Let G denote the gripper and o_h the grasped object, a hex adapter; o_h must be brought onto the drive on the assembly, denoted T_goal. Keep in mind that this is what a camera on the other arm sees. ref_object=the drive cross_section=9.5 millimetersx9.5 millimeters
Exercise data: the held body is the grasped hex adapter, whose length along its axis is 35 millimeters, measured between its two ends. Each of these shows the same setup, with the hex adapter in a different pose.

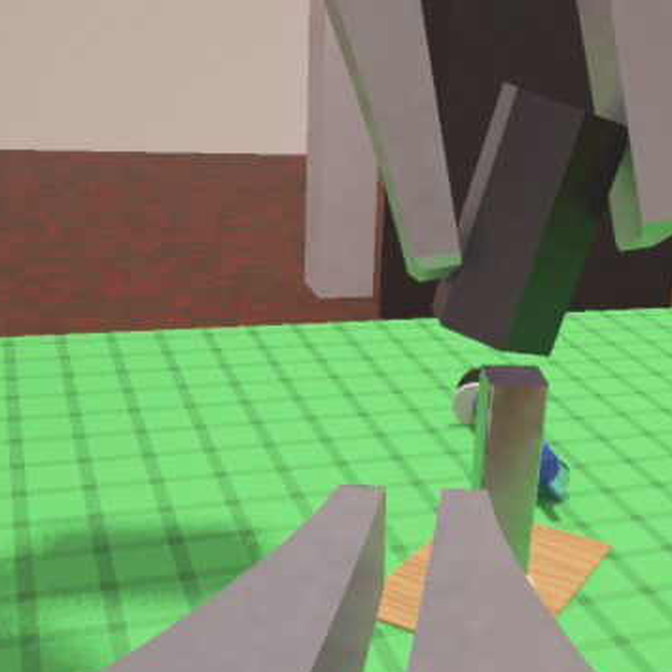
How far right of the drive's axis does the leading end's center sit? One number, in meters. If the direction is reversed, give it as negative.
-0.0045
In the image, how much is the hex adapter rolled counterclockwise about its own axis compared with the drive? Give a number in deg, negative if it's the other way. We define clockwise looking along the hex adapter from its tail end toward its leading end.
0
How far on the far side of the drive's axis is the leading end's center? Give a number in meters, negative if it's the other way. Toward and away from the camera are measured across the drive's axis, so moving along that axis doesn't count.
-0.0016
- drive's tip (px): (514, 374)
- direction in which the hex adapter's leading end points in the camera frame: [-0.32, 0.89, 0.32]

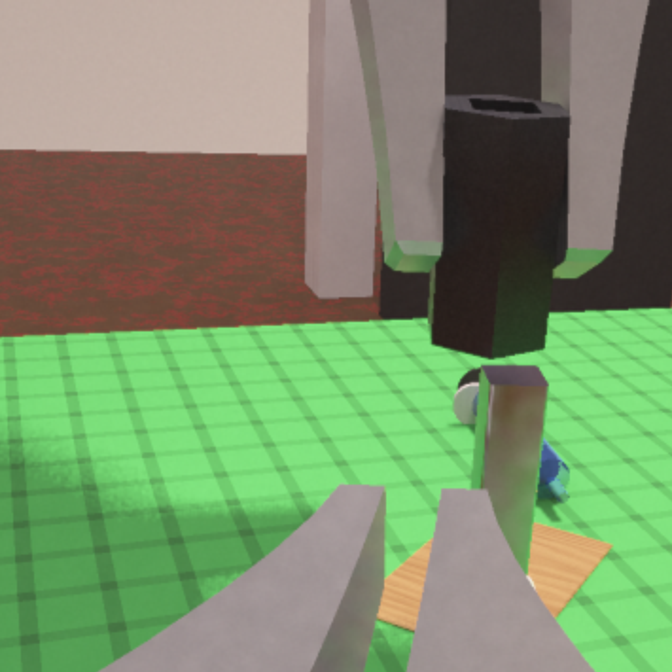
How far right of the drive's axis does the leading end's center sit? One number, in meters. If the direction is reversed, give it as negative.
-0.0052
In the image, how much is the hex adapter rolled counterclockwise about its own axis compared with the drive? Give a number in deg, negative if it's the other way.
-4
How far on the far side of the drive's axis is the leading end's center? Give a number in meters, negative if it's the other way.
0.0025
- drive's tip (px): (514, 374)
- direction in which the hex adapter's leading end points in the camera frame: [-0.08, 0.89, 0.45]

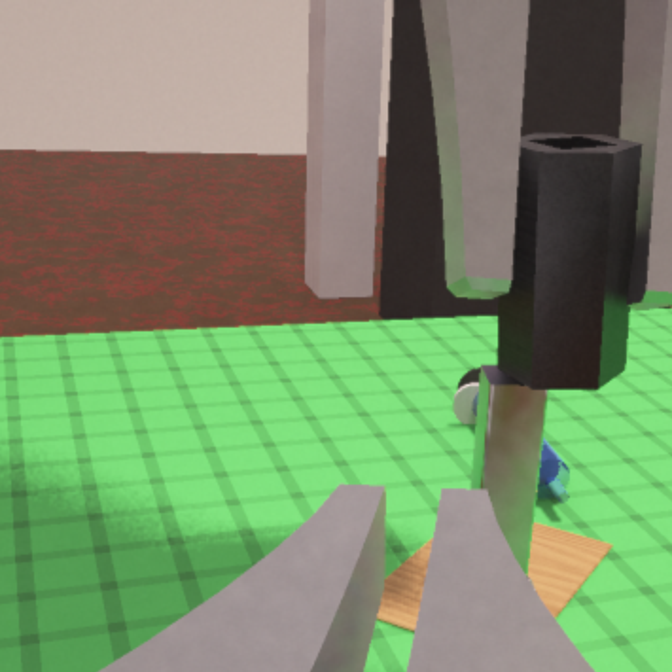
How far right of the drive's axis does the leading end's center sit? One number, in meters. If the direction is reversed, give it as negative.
0.0073
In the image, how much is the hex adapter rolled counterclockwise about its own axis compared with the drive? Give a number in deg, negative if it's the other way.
21
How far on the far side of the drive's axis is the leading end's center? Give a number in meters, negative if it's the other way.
0.0020
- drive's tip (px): (514, 374)
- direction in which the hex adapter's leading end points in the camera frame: [-0.01, 0.91, 0.41]

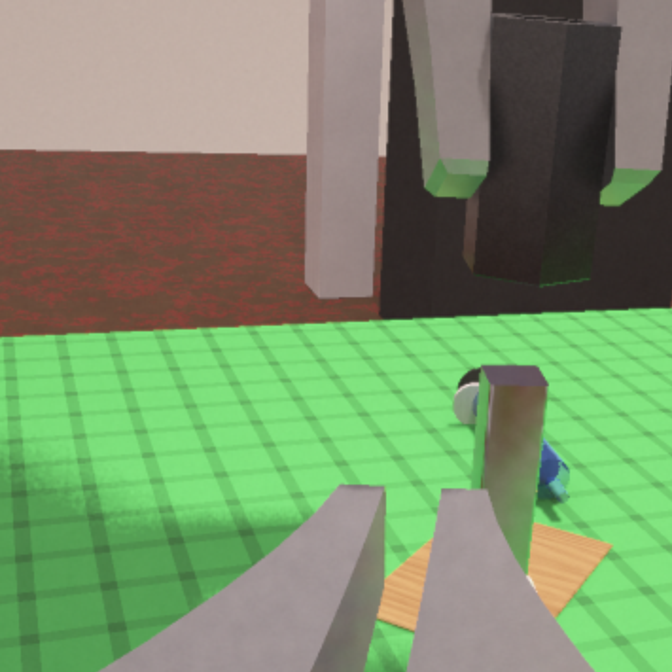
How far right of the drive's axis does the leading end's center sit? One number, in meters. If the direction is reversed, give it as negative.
0.0000
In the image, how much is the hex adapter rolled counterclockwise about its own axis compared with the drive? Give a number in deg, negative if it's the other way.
0
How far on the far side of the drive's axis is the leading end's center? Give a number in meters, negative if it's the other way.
0.0000
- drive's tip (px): (514, 374)
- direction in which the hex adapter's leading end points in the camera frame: [-0.08, 0.91, 0.41]

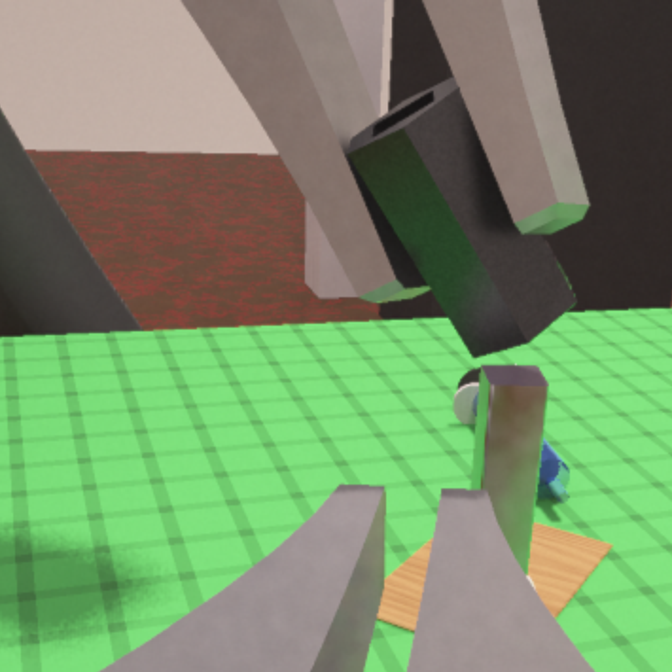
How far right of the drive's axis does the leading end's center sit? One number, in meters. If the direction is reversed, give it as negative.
0.0003
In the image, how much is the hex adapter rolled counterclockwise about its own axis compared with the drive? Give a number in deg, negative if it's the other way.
-6
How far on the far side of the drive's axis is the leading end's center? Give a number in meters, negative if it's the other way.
-0.0016
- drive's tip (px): (514, 374)
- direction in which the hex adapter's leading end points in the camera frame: [0.49, 0.76, 0.43]

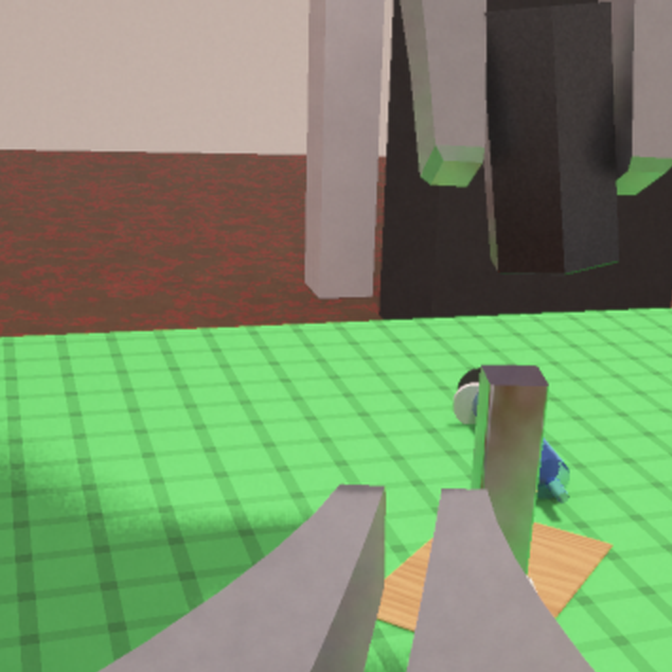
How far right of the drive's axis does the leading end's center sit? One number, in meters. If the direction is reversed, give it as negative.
0.0041
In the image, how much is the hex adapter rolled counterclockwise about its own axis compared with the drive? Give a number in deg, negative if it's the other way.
-4
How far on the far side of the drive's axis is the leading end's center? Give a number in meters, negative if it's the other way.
-0.0011
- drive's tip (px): (514, 374)
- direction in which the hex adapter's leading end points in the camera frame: [0.08, 0.93, 0.37]

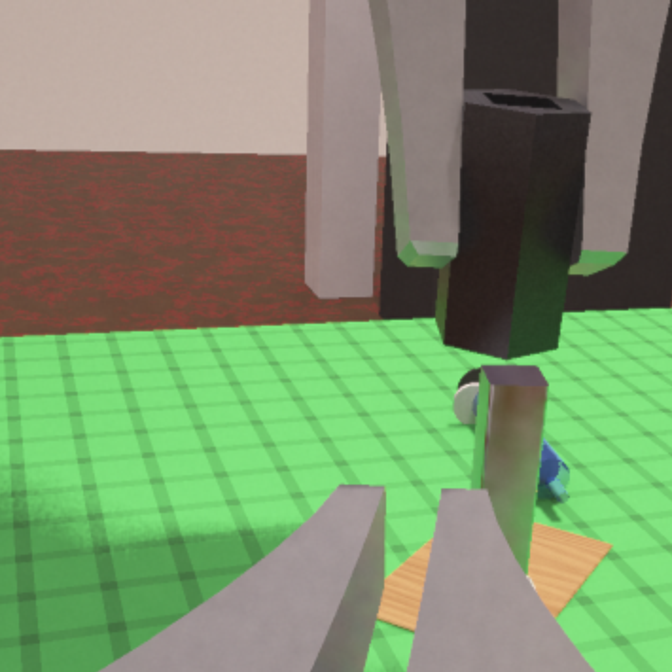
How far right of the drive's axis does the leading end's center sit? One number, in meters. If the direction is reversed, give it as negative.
-0.0036
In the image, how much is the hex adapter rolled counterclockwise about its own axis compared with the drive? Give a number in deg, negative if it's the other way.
0
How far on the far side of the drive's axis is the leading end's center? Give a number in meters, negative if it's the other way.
-0.0007
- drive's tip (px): (514, 374)
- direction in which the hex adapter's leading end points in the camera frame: [-0.10, 0.89, 0.45]

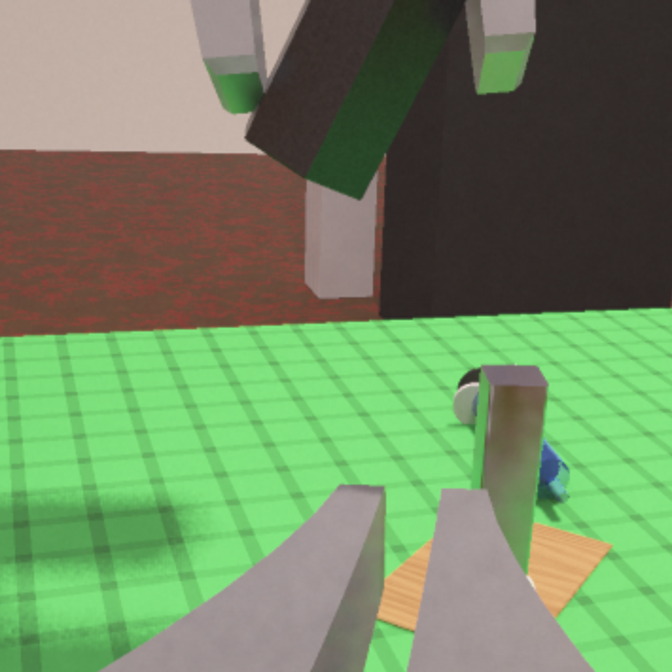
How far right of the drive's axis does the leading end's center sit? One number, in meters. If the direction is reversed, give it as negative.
-0.0334
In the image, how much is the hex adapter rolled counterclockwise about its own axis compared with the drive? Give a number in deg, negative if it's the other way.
1
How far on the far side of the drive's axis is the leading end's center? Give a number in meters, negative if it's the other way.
-0.0033
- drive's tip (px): (514, 374)
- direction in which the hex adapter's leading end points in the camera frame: [-0.50, 0.81, 0.31]
